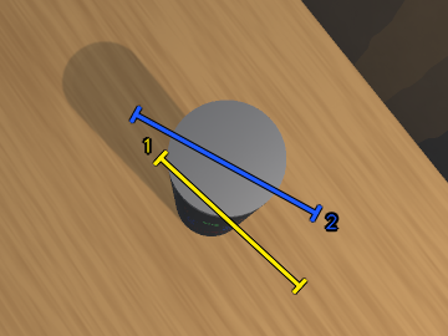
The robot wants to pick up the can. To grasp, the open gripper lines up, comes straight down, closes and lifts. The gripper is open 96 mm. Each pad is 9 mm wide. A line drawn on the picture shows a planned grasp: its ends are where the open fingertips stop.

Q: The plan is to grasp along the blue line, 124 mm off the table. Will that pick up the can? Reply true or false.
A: true
